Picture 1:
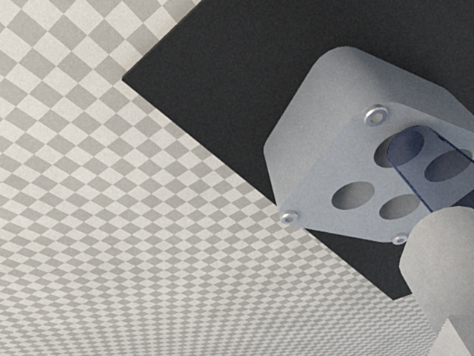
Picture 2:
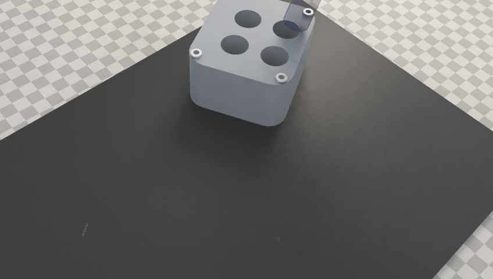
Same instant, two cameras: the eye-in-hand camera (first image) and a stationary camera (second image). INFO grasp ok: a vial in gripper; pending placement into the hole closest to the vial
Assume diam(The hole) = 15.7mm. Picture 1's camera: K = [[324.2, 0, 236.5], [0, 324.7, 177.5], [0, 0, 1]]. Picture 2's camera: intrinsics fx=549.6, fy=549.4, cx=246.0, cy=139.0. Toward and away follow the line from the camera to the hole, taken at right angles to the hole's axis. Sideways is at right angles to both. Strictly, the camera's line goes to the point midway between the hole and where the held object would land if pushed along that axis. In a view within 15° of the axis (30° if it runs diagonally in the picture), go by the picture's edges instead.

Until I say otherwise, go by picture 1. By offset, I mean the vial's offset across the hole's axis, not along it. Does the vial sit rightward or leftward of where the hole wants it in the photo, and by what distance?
Rightward, 3 mm

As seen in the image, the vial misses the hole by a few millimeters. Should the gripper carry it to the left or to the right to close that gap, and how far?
To the left, 3 mm

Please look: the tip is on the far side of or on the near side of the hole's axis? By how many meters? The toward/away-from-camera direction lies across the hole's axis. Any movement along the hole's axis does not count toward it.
near side, 0.003 m

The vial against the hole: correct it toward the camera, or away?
away

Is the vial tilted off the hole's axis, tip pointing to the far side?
yes

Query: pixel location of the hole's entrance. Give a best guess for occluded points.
[398, 150]

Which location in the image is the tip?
[411, 147]

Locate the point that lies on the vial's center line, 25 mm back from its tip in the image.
[460, 194]

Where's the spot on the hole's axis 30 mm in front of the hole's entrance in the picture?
[452, 228]

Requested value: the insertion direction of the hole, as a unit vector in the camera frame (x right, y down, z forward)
[-0.11, -0.72, 0.69]

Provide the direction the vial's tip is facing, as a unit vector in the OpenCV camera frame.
[0.00, -0.52, 0.85]

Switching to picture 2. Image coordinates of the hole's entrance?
[286, 29]

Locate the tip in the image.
[295, 24]

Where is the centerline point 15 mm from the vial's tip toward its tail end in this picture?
[305, 2]

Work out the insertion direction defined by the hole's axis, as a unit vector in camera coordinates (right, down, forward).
[-0.07, 0.60, 0.80]

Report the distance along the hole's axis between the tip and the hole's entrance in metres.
0.004 m

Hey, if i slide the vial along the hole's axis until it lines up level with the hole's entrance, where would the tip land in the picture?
[294, 29]

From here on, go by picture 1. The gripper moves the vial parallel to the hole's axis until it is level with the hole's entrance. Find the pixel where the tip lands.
[405, 139]

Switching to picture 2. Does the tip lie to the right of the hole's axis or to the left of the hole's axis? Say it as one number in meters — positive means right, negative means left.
0.004
